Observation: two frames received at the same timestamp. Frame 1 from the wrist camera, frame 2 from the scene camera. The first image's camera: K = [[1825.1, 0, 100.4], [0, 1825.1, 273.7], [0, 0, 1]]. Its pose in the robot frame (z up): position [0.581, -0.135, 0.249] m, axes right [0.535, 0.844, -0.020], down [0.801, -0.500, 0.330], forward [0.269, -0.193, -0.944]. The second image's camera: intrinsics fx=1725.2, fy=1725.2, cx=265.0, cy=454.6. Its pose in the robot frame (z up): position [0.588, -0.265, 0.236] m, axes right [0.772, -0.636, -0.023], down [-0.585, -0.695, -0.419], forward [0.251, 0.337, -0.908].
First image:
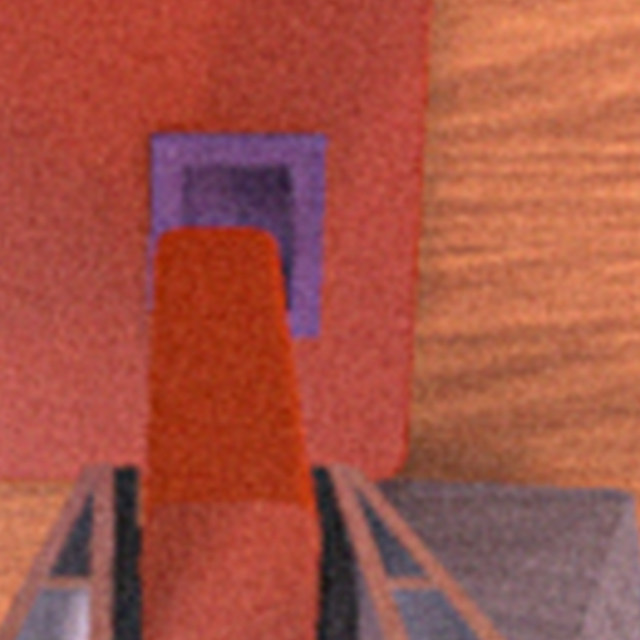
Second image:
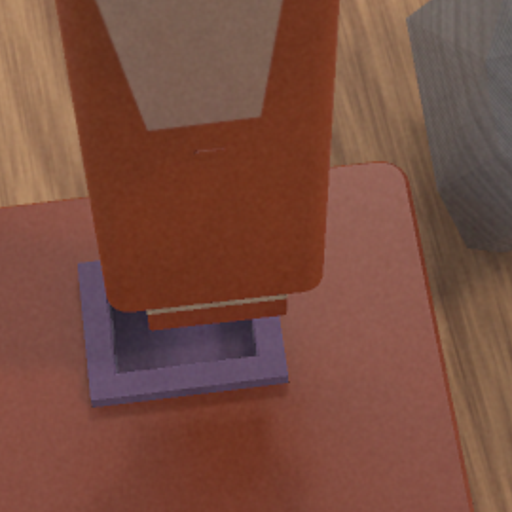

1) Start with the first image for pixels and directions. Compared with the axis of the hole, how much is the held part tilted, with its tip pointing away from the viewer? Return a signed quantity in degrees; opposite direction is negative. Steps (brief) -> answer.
Tip at [213, 313]
50 mm back along its center line: [221, 504]
If it were straight, that would be at [233, 495]
The difference has a component of 7.7 px away from the viewer
At about 9.36 px/mm, that's 7.7 / 9.36 = 0.8 mm
Its rear end leans asin(0.8 / 50) = 1° that way, so its tip points toward the viewer
=> -1

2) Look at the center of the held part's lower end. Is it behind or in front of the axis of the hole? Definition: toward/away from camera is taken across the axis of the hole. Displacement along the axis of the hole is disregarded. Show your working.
The first image: tip at [213, 313], hole at [237, 239]
The second image: tip at [212, 282], hole at [181, 318]
Let g be the gap along the axis, d the offset away from the first image's camera, and s the offset to the right in the first image
s ≈ -4.1 mm
In the first image it looks 8.5 mm out along the axis: 0.32 g + 0.95 d + 0.03 s = 8.5
In the second image it looks 4.1 mm out along the axis: 0.49 g + 0.12 d + 0.86 s = 4.1
Solving: g = 14.5 mm, d = 4.2 mm
=> behind

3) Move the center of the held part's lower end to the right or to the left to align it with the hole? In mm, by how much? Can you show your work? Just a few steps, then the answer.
Tip at [213, 313], hole at [237, 239]
Gap along the axis ≈ 14.5 mm
Pushed straight in, it lands at [209, 274]
Its miss has a component of 32.2 px to the left
Scale that way ≈ 7.75 px/mm
Offset = 32.2 / 7.75 = 4.2 mm
=> right, 4.2 mm

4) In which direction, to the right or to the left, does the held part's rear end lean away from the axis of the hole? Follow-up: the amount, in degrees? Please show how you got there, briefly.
Tip at [213, 313]
50 mm back along its center line: [221, 504]
If it were straight, that would be at [233, 495]
The difference has a component of 12.8 px to the left
At about 10.38 px/mm, that's 12.8 / 10.38 = 1.2 mm
Its rear end leans asin(1.2 / 50) = 1° that way, so its tip points to the right
=> left, 1°

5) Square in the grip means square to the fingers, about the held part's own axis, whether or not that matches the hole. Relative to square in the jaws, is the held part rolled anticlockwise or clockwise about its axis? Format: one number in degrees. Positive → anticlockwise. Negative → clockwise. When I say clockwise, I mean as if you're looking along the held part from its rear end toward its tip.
0
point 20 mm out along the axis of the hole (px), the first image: [245, 292]
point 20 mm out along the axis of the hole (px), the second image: [170, 242]
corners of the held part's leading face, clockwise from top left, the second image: [143, 250], [270, 236], [282, 315], [153, 330]
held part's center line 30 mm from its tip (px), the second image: [205, 154]
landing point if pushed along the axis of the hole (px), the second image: [217, 336]

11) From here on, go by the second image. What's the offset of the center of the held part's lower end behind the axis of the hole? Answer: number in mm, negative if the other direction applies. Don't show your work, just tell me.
-3.5

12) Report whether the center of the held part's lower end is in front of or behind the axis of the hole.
in front
